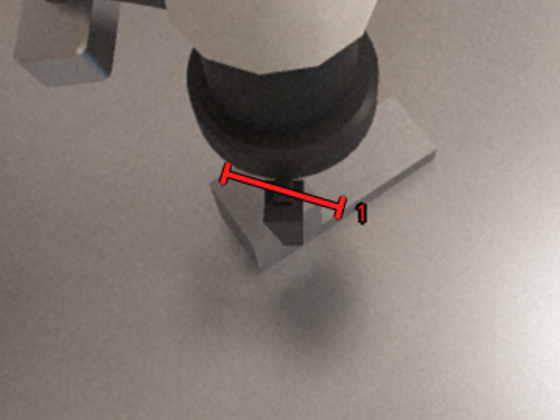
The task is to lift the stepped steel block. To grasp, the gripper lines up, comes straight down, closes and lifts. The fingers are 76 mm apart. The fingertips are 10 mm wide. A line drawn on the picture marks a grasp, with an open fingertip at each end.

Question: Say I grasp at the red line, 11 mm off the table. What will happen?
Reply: A finger hits the stepped steel block on the way in.
